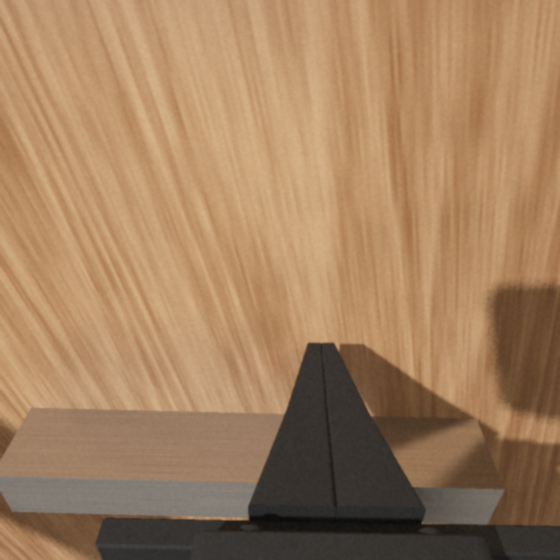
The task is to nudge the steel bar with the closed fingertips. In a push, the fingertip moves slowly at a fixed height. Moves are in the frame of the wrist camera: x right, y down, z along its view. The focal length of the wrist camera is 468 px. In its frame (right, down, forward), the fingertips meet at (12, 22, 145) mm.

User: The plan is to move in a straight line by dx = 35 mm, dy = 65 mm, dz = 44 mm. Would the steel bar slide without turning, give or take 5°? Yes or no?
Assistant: No
